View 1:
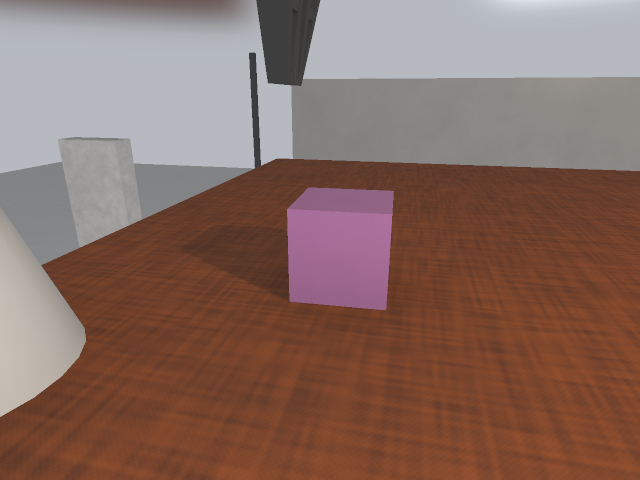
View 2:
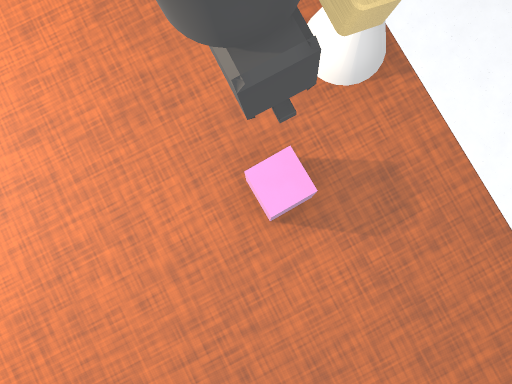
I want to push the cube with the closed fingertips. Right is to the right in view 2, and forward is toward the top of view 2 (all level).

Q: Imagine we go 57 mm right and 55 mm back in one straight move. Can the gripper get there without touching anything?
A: Yes.
